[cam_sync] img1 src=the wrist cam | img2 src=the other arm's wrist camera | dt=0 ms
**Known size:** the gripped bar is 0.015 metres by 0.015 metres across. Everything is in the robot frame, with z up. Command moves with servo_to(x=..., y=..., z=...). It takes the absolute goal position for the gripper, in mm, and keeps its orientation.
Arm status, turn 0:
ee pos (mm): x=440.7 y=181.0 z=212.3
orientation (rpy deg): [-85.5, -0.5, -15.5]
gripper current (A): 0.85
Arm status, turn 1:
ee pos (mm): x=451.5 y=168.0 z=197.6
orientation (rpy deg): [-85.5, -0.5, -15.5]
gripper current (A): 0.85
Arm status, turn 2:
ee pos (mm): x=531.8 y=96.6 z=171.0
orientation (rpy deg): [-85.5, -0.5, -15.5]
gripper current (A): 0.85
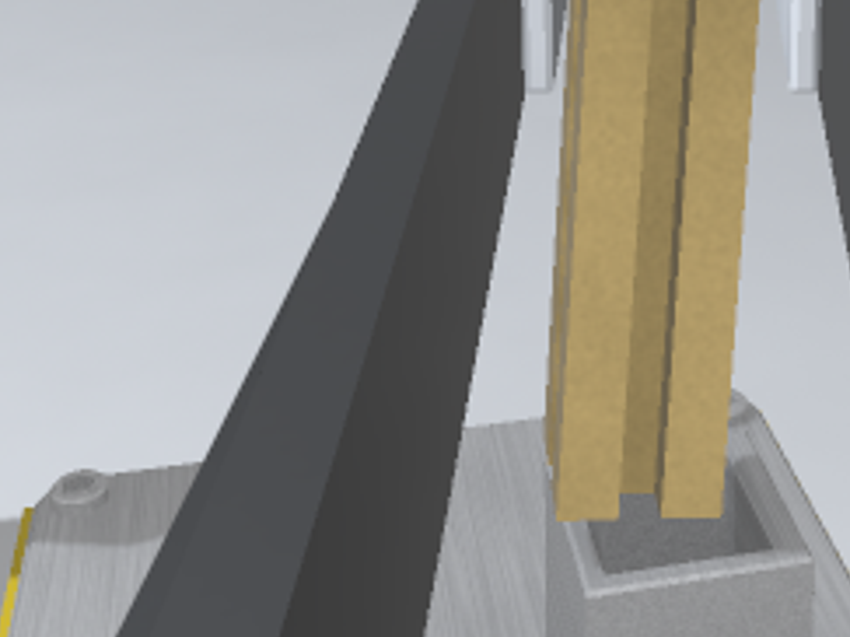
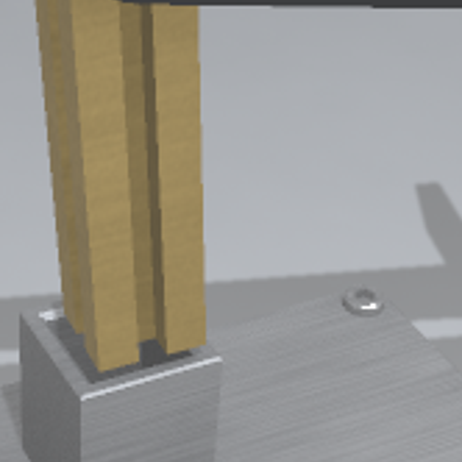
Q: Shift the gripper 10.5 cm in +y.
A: servo_to(x=531.8, y=201.6, z=171.0)

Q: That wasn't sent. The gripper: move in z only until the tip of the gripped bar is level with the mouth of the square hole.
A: servo_to(x=531.8, y=96.6, z=167.1)

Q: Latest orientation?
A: [-85.5, -0.5, -15.5]

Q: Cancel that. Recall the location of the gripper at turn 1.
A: x=451.5 y=168.0 z=197.6
